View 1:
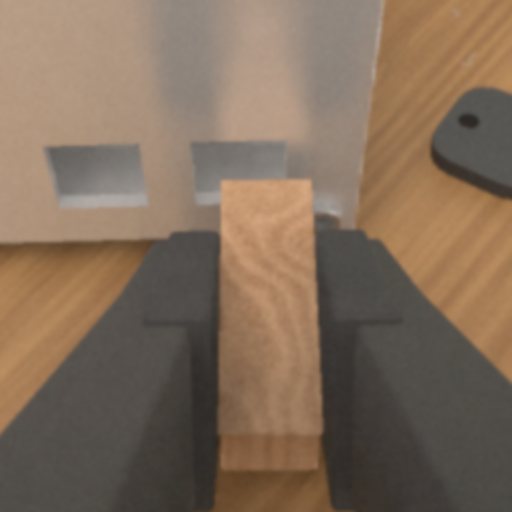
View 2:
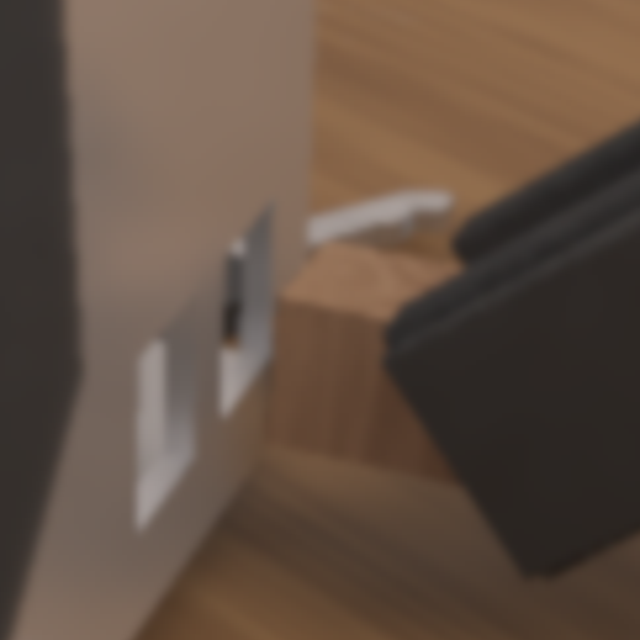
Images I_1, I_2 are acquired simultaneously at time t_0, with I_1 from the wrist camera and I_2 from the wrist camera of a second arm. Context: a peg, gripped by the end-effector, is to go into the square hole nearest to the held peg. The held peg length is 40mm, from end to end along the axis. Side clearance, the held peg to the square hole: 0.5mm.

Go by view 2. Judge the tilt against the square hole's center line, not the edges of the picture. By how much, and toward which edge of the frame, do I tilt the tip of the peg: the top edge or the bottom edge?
4.4° toward the bottom edge
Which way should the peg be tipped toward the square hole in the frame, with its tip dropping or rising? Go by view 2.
dropping
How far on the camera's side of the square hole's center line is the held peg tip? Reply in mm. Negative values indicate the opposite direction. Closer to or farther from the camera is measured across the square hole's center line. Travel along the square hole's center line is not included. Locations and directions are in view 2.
-5
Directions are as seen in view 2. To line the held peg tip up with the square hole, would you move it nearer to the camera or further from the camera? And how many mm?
nearer, 5 mm
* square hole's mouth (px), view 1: [239, 173]
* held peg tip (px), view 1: [266, 204]
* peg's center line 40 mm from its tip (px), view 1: [269, 450]
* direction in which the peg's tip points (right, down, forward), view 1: [0.00, -0.86, 0.50]
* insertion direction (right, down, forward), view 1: [-0.02, -0.83, 0.56]
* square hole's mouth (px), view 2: [247, 307]
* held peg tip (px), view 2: [293, 339]
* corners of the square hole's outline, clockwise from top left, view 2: [274, 197], [270, 354], [220, 420], [224, 257]
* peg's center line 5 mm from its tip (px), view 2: [350, 352]
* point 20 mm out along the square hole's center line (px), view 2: [485, 338]
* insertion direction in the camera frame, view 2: [-0.97, -0.11, 0.21]
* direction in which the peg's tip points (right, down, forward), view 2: [-0.96, -0.19, 0.21]
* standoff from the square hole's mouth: 3 mm
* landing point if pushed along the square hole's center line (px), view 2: [260, 335]
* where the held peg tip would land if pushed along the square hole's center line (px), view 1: [265, 190]
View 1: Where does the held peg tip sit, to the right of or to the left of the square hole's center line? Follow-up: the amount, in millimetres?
right, 4 mm
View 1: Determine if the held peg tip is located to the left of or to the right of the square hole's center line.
right
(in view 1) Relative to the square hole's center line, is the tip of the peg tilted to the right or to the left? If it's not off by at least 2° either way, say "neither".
neither
